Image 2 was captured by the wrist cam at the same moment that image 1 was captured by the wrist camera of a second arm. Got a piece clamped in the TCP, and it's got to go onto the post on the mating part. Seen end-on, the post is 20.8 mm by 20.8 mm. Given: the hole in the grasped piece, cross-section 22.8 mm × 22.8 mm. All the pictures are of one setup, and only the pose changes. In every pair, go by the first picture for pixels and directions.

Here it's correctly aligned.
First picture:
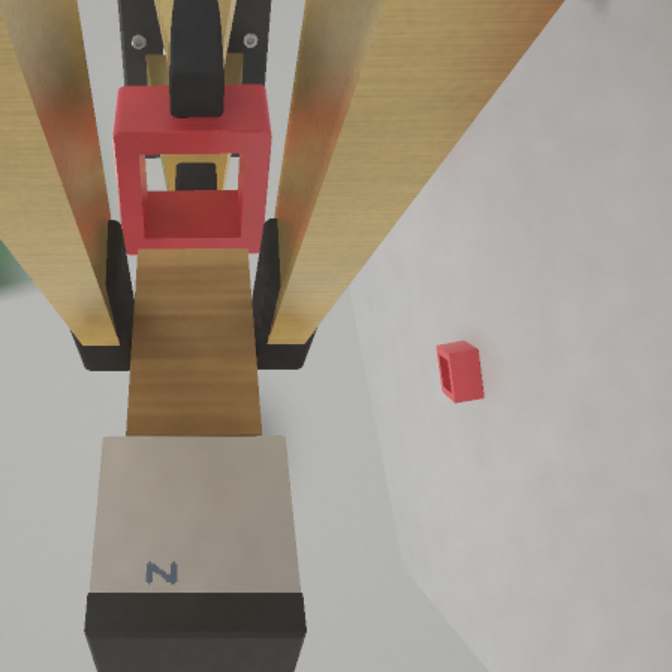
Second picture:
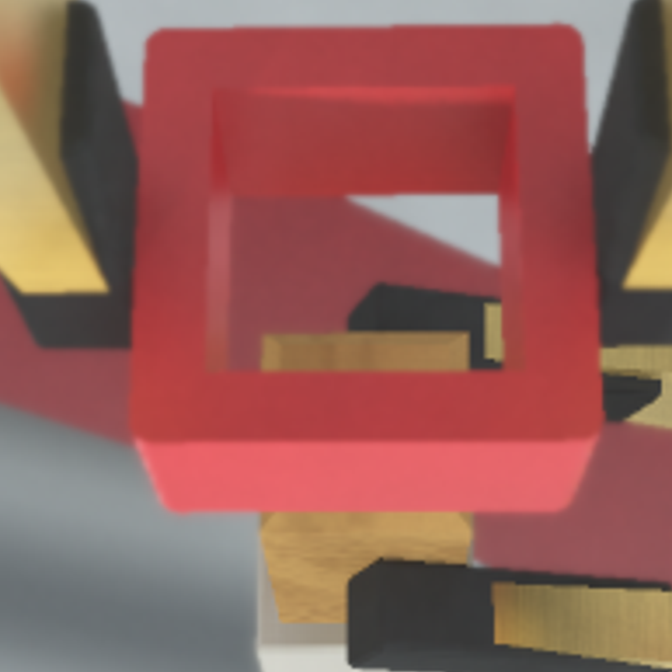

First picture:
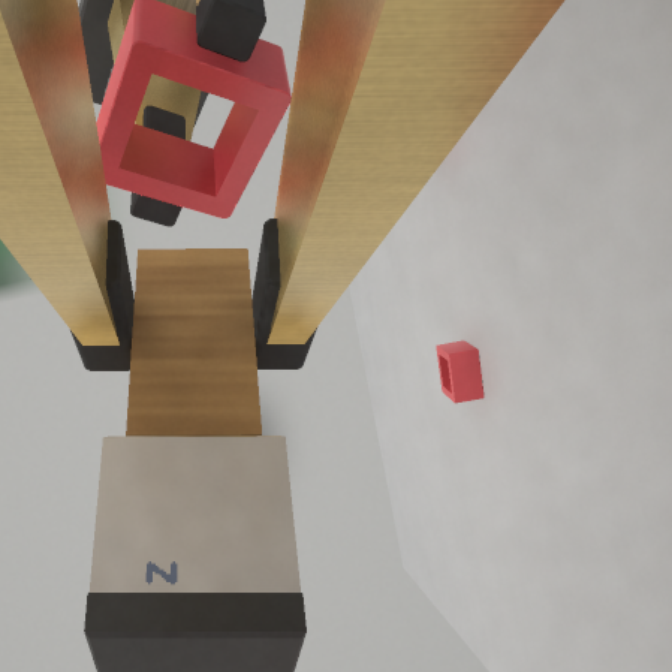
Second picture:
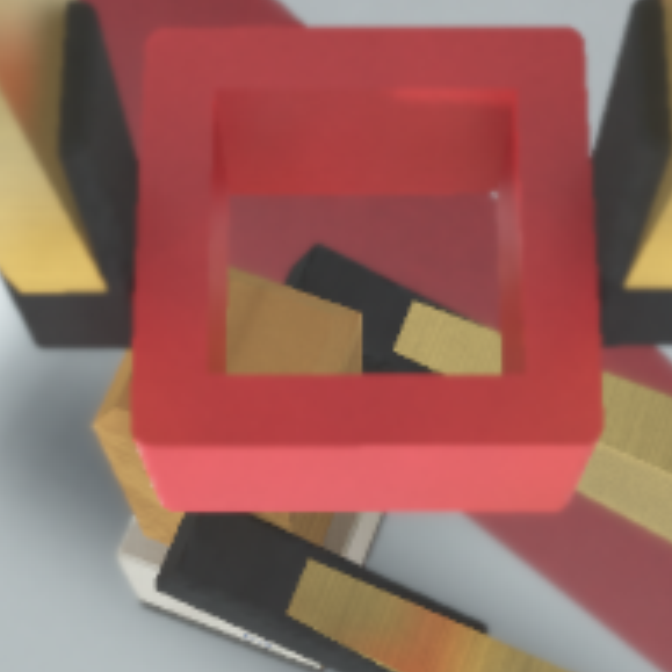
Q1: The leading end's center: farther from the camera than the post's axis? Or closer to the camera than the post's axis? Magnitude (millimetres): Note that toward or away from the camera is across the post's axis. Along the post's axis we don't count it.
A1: 15.1 mm closer
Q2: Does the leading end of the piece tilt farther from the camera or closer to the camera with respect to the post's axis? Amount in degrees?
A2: 1° farther
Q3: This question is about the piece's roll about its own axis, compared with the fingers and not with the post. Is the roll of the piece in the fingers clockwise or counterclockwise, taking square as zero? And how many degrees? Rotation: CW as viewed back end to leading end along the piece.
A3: 0°
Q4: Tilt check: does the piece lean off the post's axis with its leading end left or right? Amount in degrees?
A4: 1° right
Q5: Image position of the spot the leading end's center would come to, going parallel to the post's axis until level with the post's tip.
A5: [186, 222]
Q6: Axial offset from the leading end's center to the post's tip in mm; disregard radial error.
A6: 26.9 mm

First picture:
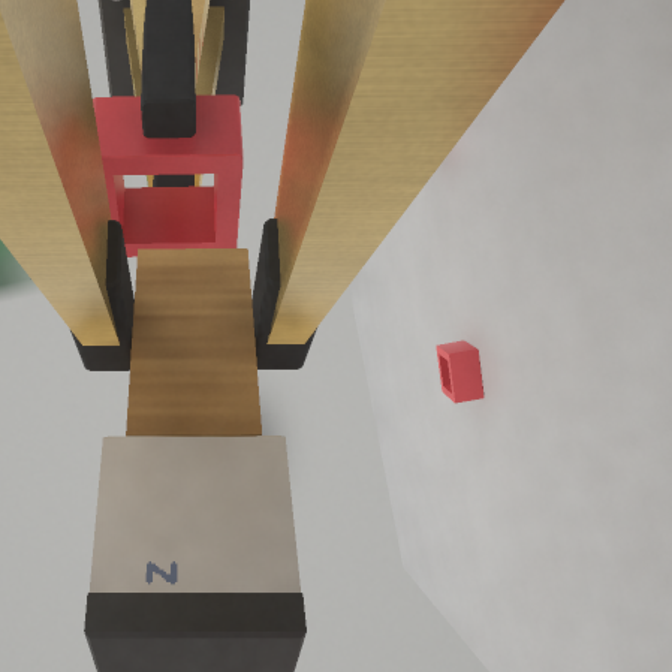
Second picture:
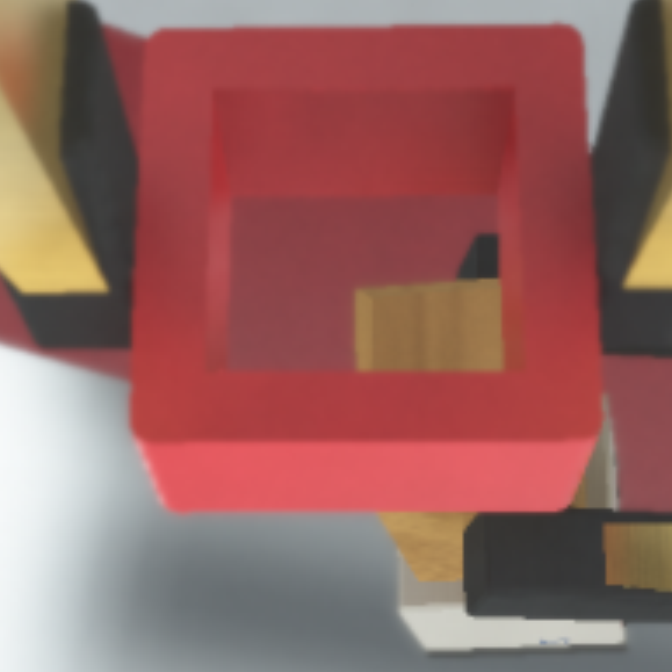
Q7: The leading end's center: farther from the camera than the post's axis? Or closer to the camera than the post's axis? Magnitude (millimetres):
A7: 4.3 mm farther
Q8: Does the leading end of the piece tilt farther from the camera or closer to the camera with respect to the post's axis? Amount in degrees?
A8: 10° farther
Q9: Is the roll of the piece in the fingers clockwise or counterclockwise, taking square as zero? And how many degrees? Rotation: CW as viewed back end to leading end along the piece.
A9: 0°
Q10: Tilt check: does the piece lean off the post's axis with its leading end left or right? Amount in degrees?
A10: 1° right
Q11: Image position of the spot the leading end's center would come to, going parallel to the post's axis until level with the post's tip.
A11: [164, 297]
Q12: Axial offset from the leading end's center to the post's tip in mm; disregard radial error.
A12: 28.4 mm

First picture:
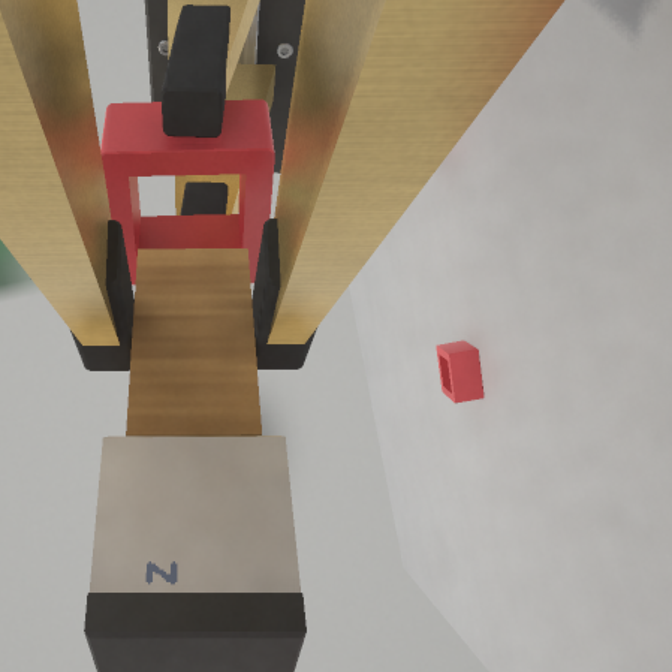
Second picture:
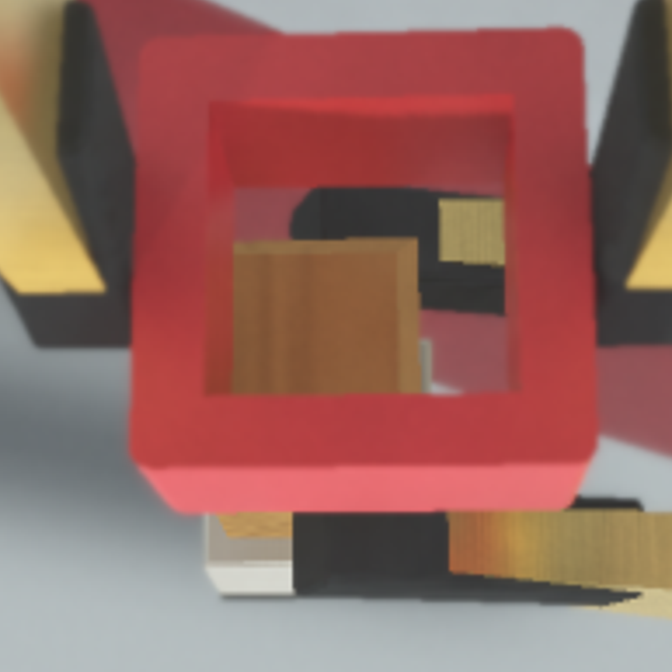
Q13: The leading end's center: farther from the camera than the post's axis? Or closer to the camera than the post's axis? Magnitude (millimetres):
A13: 5.7 mm closer
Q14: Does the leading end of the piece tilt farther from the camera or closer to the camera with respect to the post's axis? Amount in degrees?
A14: 2° closer
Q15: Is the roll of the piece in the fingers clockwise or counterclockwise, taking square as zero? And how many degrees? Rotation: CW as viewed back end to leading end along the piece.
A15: 0°
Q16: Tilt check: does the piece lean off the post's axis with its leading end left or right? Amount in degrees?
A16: 0°
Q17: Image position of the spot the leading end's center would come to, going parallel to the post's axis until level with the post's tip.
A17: [188, 260]
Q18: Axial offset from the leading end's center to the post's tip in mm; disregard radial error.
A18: 11.3 mm
